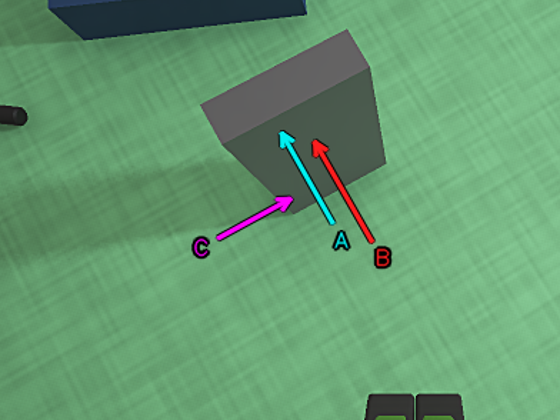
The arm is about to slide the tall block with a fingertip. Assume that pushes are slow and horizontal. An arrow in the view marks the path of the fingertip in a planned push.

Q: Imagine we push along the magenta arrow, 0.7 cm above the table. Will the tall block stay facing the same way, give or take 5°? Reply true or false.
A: true
